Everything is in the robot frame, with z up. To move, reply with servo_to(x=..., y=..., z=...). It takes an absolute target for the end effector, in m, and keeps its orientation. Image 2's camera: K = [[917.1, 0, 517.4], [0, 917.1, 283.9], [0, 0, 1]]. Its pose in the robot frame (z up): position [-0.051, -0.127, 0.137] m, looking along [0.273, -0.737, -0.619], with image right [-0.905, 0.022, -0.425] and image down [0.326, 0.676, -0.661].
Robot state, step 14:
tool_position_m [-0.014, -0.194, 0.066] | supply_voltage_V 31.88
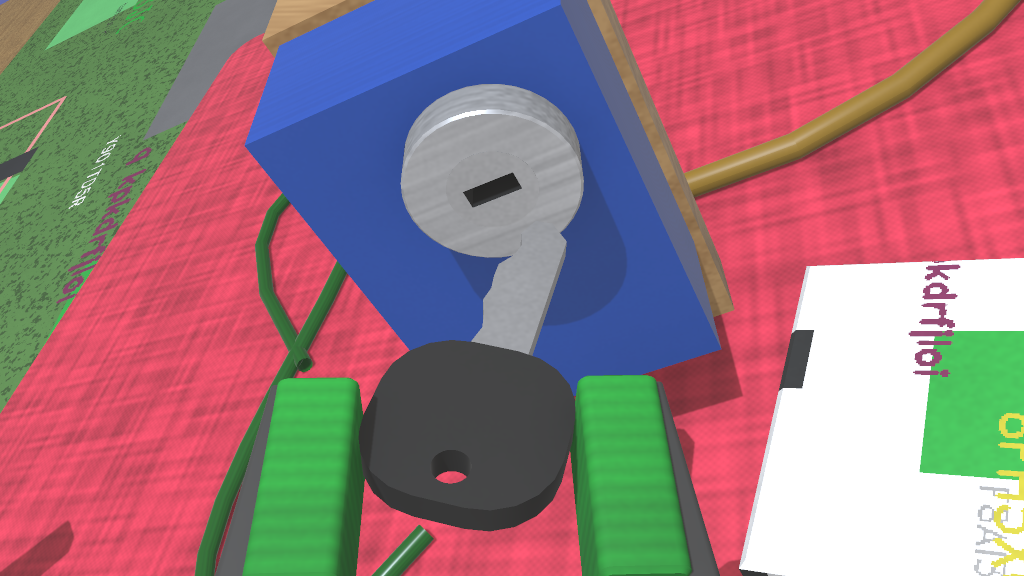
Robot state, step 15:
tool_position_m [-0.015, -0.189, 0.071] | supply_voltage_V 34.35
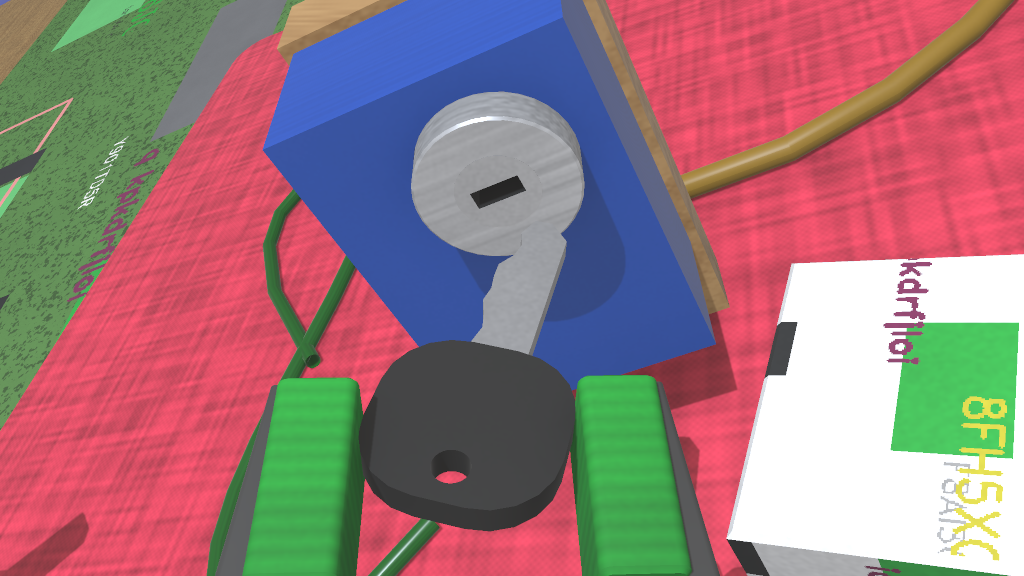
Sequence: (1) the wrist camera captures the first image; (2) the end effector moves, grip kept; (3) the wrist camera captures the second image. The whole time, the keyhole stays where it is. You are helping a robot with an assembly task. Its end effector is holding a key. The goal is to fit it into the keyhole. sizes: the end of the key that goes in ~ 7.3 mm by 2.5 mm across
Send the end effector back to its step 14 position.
servo_to(x=-0.014, y=-0.194, z=0.066)
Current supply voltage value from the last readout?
34.35 V
